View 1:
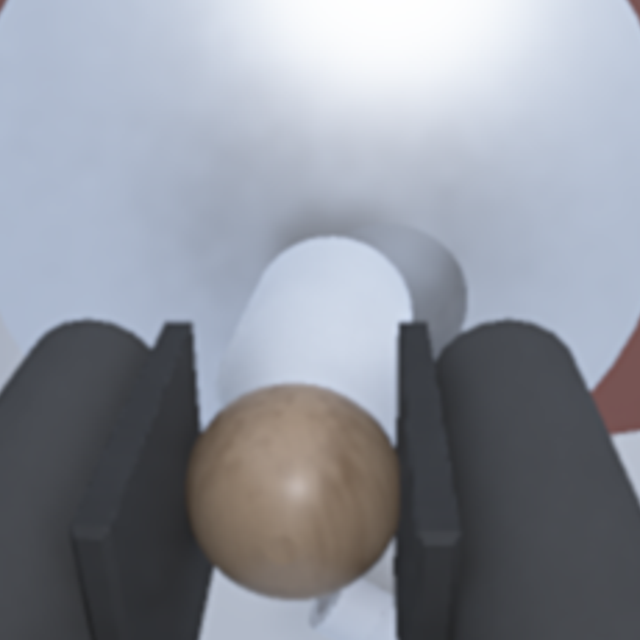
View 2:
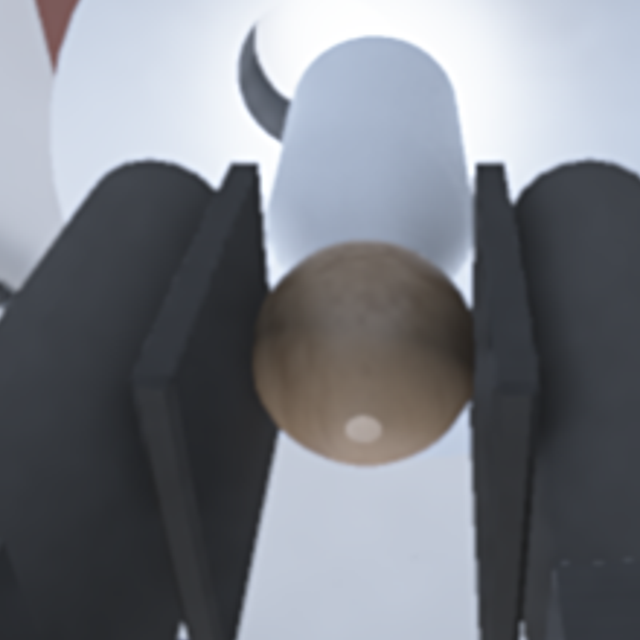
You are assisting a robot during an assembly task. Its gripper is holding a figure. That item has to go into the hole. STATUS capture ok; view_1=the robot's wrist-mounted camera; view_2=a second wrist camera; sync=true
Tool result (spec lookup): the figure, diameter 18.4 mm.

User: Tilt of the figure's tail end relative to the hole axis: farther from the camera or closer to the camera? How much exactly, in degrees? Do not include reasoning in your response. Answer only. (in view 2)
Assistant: 2° farther

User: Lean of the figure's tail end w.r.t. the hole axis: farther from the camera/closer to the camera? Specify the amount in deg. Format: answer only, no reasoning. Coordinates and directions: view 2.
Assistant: 2° farther

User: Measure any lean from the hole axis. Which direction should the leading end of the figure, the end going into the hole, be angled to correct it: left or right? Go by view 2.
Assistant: right

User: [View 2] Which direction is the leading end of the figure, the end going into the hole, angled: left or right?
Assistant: left

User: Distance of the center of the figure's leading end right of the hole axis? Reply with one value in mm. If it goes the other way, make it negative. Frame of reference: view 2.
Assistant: 7

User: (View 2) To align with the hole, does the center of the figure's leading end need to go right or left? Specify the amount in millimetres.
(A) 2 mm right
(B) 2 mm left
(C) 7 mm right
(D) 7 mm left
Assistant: D
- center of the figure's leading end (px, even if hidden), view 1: (332, 312)
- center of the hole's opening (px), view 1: (387, 301)
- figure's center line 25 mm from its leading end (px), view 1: (314, 398)
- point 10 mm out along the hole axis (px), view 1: (388, 332)
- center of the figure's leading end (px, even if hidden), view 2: (375, 110)
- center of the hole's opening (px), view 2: (321, 76)
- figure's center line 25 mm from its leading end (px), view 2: (370, 228)
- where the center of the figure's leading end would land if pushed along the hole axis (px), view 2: (377, 87)
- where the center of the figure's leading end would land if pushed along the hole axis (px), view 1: (334, 291)

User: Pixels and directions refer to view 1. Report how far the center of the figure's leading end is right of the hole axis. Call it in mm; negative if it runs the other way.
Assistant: -7

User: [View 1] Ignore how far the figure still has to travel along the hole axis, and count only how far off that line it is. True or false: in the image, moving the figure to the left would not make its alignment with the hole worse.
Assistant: False

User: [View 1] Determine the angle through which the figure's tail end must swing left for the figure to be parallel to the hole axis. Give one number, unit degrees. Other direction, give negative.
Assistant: -1
